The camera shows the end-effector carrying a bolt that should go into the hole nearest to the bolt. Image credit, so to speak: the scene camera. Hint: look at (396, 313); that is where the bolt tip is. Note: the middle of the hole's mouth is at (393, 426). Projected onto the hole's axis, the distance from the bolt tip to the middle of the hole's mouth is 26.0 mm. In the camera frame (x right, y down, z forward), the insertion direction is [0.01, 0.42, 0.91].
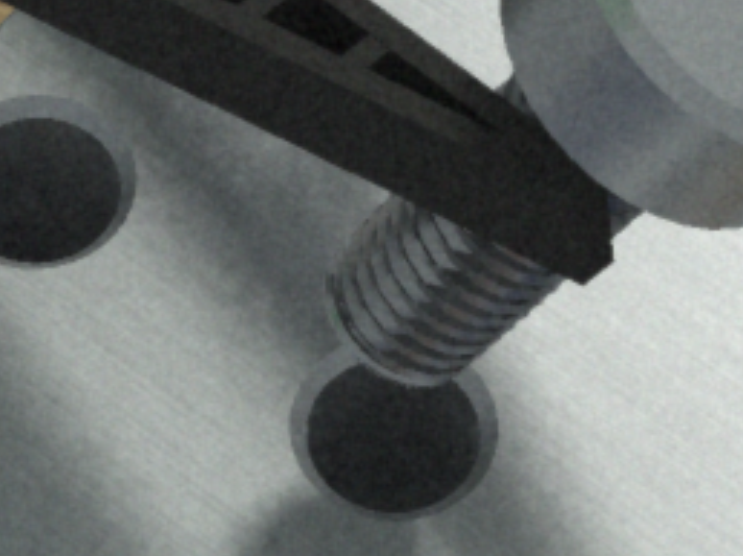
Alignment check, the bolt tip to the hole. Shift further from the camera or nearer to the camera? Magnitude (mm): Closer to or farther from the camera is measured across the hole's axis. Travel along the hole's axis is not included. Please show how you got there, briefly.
Leading end at (396, 313), hole at (393, 426)
Gap along the axis ≈ 26.0 mm
Pushed straight in, it lands at (387, 421)
Its miss has a component of 5.2 px further from the camera
Scale that way ≈ 7.57 px/mm
Offset = 5.2 / 7.57 = 0.7 mm
Answer: 0.7 mm nearer
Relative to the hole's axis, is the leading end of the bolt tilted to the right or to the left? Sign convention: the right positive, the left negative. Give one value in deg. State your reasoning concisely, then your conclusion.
Leading end at (396, 313)
50 mm back along its center line: (645, 78)
If it were straight, that would be at (415, 66)
The difference has a component of 232.7 px to the right
At about 10.08 px/mm, that's 232.7 / 10.08 = 23.1 mm
Its back end leans asin(23.1 / 50) = 28° that way, so its leading end points to the left
Answer: -28
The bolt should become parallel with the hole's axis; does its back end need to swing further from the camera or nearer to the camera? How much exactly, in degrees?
6 deg nearer
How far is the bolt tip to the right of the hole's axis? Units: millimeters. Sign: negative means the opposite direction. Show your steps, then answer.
Leading end at (396, 313), hole at (393, 426)
Gap along the axis ≈ 26.0 mm
Pushed straight in, it lands at (387, 421)
Its miss has a component of 6.5 px to the left
Scale that way ≈ 8.53 px/mm
Offset = 6.5 / 8.53 = 0.8 mm
Answer: -0.8
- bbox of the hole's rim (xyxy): [306, 349, 481, 505]
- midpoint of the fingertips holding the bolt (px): (733, 119)
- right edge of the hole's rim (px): (481, 433)
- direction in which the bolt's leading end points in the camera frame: [-0.46, 0.42, 0.78]
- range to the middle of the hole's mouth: 43.2 cm
